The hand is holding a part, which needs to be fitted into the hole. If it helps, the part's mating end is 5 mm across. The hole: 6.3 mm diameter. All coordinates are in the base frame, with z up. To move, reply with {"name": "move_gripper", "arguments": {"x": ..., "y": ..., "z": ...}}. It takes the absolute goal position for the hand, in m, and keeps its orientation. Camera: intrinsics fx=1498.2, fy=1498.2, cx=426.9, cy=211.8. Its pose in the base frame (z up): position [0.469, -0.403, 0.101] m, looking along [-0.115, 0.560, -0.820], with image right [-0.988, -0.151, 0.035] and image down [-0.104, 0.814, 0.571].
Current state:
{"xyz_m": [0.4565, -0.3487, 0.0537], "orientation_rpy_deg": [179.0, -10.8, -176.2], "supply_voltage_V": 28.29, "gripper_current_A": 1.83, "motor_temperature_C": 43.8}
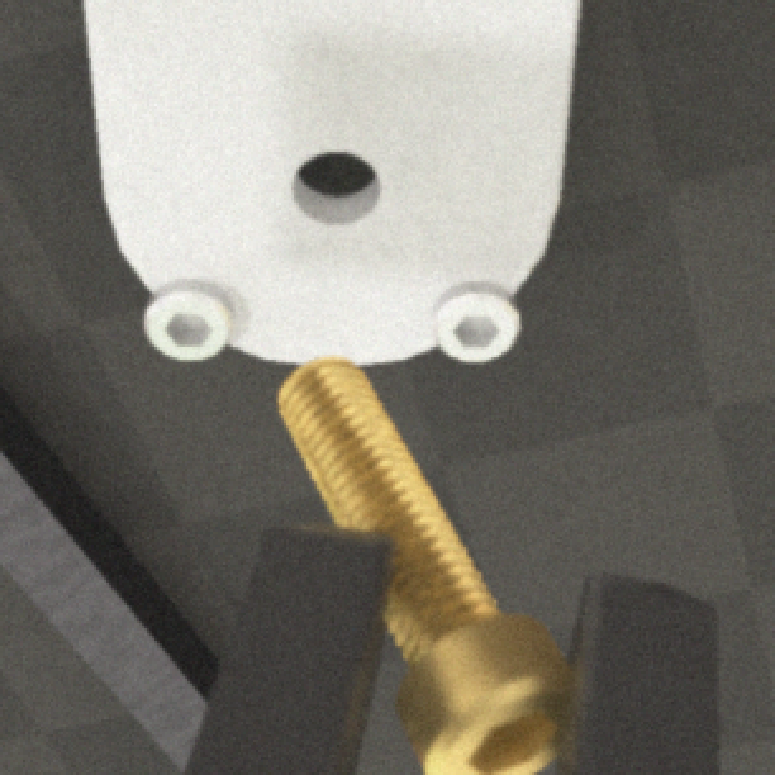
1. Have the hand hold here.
{"name": "move_gripper", "arguments": {"x": 0.4565, "y": -0.3487, "z": 0.0537}}

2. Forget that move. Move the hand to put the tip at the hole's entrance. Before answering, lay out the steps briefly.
Now at [0.4565, -0.3487, 0.0537]
Move by [-0.0011, 0.0042, -0.0257]
x: 0.4565 - 0.0011 = 0.4554
y: -0.3487 + 0.0042 = -0.3445
z: 0.0537 - 0.0257 = 0.0280
So: {"name": "move_gripper", "arguments": {"x": 0.4554, "y": -0.3445, "z": 0.0280}}
